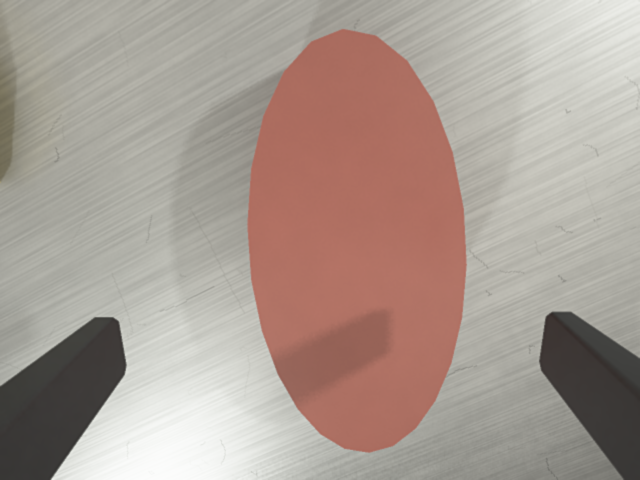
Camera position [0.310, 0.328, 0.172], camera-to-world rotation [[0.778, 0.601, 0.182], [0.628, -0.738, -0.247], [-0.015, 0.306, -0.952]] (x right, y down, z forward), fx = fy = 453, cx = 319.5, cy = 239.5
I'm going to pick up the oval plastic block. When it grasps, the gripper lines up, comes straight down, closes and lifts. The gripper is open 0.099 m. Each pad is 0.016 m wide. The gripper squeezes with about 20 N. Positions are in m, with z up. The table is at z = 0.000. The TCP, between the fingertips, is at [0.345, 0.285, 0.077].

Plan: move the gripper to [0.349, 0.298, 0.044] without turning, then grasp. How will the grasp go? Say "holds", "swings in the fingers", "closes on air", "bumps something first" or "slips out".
closes on air

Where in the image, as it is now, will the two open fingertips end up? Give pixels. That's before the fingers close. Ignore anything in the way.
[203, 262] and [532, 257]

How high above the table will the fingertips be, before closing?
0.044 m

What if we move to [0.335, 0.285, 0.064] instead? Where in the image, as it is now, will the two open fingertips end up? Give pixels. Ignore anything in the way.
[112, 295] and [491, 290]

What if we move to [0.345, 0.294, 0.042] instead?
[187, 263] and [511, 259]
